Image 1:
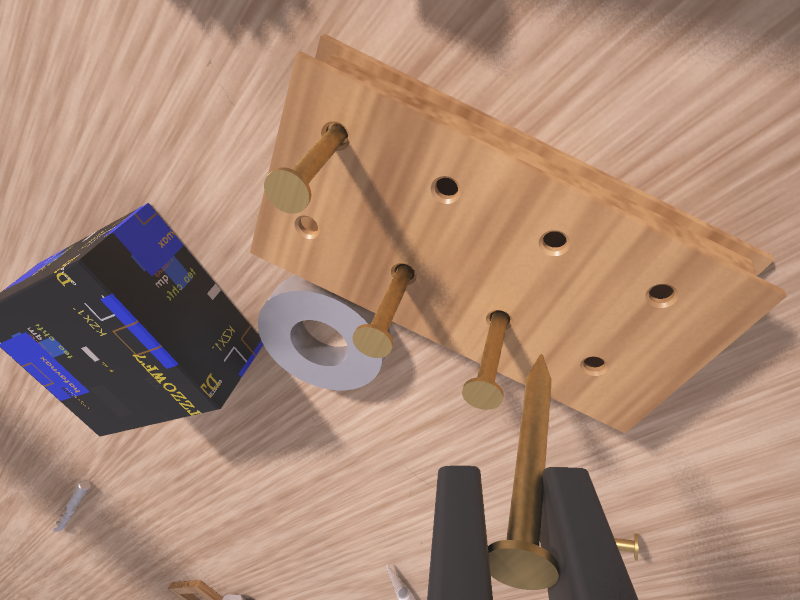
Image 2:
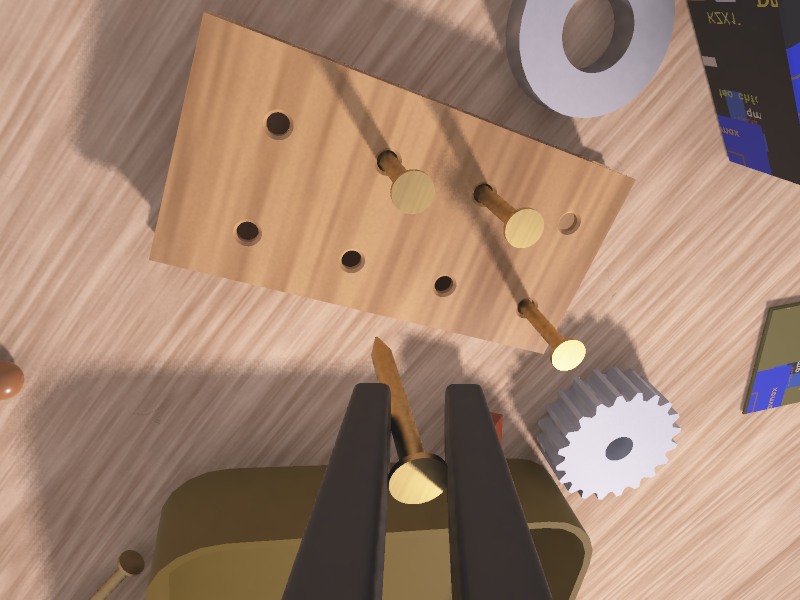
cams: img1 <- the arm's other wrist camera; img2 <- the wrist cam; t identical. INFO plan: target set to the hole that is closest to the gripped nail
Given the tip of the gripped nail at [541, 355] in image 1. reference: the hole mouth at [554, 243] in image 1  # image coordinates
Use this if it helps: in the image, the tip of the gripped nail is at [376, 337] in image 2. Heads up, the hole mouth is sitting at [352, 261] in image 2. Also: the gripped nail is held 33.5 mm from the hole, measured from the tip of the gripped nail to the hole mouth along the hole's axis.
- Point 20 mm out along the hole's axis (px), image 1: [545, 305]
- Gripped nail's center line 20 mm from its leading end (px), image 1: [531, 458]
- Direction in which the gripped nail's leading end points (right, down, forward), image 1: [0.25, -0.59, 0.76]
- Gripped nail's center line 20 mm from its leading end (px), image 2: [397, 407]
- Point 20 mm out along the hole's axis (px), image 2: [366, 299]
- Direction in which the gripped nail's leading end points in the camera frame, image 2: [-0.19, -0.47, 0.86]
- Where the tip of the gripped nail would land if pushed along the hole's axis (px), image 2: [350, 264]
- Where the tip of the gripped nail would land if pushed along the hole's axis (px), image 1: [556, 239]
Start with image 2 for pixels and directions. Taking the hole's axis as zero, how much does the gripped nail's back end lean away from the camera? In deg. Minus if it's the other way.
1.3
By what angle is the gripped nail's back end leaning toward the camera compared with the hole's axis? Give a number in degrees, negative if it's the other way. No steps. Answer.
-1.3
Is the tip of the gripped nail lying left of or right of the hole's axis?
Left
